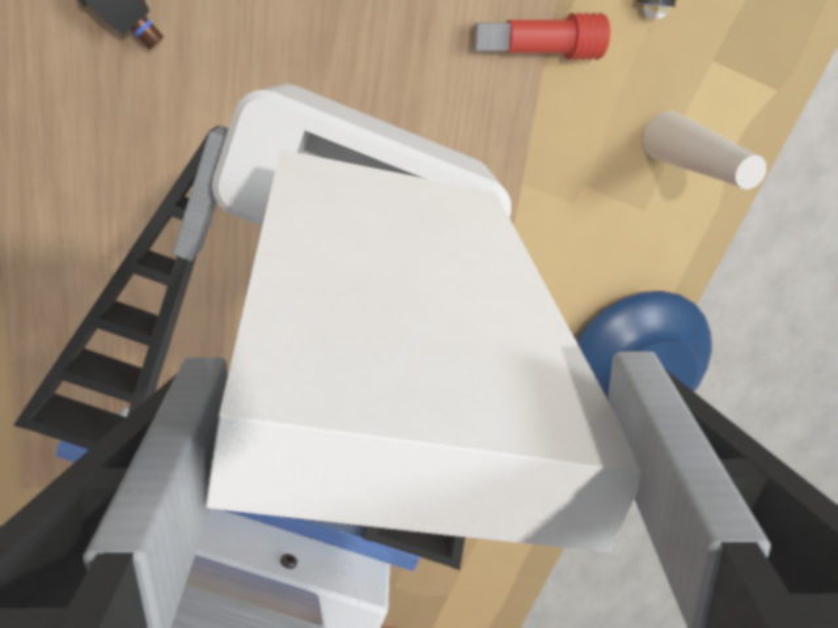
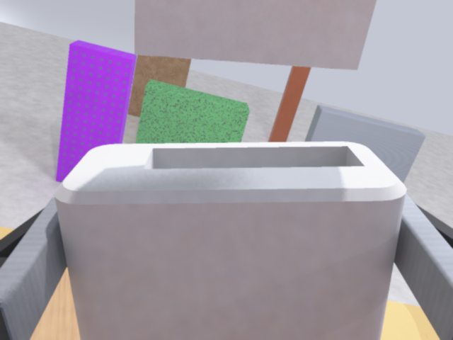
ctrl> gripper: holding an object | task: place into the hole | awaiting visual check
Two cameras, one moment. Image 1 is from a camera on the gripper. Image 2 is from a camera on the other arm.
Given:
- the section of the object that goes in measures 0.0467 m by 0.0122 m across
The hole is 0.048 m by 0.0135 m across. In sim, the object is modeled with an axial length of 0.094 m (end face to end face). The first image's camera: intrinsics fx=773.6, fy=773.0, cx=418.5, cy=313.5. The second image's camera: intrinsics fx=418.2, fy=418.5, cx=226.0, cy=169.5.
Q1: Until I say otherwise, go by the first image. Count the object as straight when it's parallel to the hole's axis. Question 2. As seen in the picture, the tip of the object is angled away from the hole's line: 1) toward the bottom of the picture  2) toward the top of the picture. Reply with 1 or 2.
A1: 2

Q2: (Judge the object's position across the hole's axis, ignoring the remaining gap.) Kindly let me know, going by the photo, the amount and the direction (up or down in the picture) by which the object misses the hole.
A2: Up, 2.8 mm

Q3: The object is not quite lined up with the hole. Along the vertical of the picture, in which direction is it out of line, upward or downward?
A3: Upward

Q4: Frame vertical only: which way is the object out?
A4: Toward the top

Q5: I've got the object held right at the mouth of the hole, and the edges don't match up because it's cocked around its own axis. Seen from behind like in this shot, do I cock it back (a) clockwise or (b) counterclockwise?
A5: a

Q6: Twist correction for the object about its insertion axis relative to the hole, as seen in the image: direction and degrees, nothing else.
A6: clockwise 9°

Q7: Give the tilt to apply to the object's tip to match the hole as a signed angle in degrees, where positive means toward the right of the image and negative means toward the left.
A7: +4°

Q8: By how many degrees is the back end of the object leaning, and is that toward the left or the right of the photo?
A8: 4°, toward the right.

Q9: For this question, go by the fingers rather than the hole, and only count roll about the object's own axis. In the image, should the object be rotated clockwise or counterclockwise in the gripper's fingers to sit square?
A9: counterclockwise

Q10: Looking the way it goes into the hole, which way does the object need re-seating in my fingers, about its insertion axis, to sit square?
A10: Counterclockwise
